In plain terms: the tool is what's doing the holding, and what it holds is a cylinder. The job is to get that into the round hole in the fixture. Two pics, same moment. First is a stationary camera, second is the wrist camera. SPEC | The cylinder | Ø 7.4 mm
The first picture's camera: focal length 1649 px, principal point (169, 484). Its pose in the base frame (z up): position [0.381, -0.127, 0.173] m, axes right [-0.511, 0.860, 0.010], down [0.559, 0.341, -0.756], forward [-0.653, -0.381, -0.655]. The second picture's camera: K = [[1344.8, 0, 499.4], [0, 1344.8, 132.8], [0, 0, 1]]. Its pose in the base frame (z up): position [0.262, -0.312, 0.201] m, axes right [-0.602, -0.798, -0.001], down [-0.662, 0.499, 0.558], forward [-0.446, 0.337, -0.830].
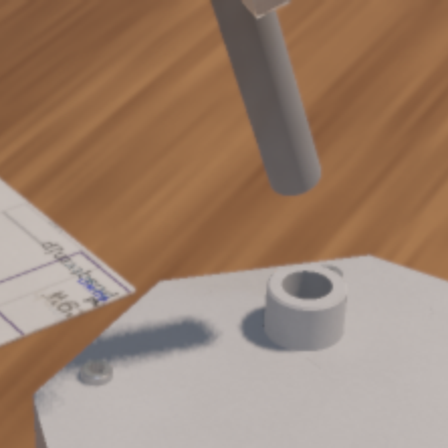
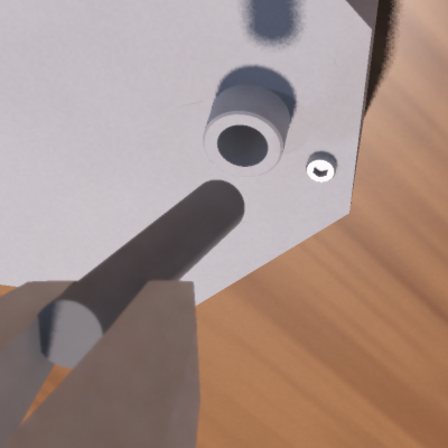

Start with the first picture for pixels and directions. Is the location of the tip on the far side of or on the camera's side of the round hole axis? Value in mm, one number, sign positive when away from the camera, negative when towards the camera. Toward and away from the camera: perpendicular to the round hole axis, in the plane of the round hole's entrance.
-1.4
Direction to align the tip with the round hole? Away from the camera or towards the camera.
Away
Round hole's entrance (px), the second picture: (242, 146)
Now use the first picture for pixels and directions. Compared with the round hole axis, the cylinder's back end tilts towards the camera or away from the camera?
Towards
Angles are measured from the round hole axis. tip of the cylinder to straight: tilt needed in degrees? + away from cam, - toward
-16°
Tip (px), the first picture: (295, 176)
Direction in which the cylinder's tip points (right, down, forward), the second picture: [0.12, -0.23, 0.97]
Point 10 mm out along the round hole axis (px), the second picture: (231, 185)
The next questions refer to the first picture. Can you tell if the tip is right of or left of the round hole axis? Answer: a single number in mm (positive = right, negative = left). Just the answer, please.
-2.8
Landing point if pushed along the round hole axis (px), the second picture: (240, 128)
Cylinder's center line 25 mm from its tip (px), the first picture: (254, 41)
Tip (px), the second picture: (218, 205)
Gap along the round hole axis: 19.0 mm
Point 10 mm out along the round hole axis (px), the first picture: (311, 227)
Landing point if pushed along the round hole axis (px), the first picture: (287, 289)
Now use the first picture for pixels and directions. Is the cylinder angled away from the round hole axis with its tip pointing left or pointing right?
Right
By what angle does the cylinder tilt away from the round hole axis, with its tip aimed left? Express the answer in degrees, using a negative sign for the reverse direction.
-15
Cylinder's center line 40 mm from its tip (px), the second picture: (98, 308)
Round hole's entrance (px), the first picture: (307, 285)
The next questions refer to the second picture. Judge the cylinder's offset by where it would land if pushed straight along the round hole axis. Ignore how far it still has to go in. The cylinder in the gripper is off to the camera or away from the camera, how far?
To the camera, 3.0 mm.
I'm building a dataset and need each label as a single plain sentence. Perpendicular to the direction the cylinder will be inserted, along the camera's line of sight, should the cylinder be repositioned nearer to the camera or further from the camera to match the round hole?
It should be repositioned further from the camera.
